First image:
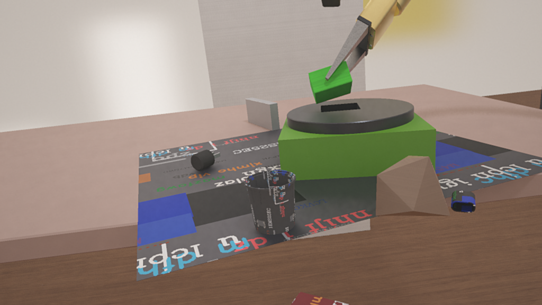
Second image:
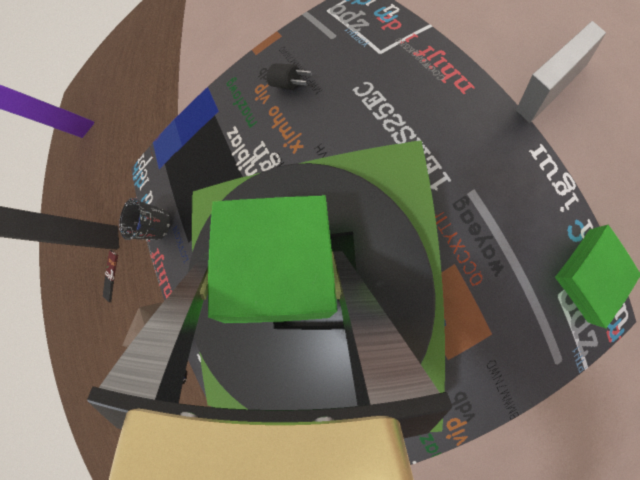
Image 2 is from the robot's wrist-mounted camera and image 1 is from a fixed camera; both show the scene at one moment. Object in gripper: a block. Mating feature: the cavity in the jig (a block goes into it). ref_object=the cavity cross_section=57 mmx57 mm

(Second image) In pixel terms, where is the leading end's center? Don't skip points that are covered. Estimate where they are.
(274, 271)
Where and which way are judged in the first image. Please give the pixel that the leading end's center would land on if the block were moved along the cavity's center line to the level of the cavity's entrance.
(334, 109)
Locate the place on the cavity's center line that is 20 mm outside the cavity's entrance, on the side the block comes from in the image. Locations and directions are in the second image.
(297, 285)
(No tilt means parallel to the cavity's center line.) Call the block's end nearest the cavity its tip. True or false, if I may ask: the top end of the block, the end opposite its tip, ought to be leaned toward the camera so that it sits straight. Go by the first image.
True
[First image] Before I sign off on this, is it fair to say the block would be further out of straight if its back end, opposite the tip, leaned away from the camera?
Yes
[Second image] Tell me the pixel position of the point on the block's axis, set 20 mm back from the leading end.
(271, 260)
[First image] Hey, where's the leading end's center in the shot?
(333, 93)
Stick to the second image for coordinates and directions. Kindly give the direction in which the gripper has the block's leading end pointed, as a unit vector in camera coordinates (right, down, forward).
[-0.07, 0.36, 0.93]
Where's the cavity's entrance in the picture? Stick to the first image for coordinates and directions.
(339, 107)
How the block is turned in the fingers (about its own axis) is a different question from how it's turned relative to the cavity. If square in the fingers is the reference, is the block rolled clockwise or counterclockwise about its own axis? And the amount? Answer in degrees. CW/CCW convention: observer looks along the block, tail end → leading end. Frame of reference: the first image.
2.6° counterclockwise
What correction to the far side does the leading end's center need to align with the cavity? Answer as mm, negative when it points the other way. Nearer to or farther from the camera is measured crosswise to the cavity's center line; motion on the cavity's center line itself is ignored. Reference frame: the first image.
11.9
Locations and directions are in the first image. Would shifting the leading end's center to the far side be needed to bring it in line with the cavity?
Yes
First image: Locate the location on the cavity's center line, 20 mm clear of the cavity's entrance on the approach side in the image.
(338, 94)
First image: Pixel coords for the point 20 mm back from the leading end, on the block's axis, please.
(329, 81)
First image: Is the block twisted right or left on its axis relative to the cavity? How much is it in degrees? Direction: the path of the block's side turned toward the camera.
2.6° right
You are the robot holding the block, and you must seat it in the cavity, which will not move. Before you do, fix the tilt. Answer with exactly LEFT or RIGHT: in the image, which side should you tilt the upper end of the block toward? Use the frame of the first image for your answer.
RIGHT
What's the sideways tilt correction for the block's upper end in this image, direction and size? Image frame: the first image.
Right, 14.3°
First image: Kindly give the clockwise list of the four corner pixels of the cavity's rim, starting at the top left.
(320, 105), (356, 102), (360, 109), (320, 112)
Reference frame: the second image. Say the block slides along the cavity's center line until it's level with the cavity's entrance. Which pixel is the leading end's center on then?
(292, 271)
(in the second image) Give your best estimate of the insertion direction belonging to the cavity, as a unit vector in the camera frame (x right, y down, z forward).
[0.35, 0.09, 0.93]
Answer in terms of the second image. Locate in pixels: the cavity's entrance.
(311, 283)
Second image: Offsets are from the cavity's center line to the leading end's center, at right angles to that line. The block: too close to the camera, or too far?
Too far
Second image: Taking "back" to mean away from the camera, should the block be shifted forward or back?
forward
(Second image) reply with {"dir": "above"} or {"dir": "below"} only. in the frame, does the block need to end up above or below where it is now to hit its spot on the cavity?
{"dir": "below"}
